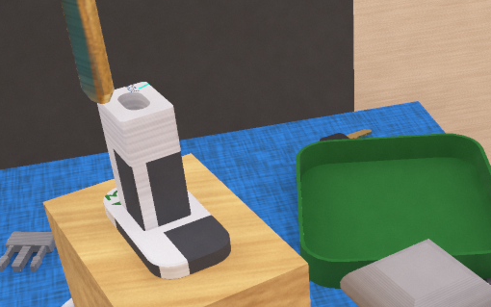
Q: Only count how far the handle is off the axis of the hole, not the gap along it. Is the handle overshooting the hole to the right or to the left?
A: left

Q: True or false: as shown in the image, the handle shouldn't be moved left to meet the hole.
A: True

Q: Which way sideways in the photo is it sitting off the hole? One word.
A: left

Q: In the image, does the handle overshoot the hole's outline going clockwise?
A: No.

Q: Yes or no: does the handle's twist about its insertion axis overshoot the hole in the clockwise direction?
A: No

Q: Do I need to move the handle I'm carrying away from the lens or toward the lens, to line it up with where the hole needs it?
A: I need to move it away from the lens.

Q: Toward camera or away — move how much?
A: 2.6 mm away from the camera.

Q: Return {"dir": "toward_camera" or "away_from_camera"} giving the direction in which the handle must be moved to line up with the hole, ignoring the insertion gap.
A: {"dir": "away_from_camera"}
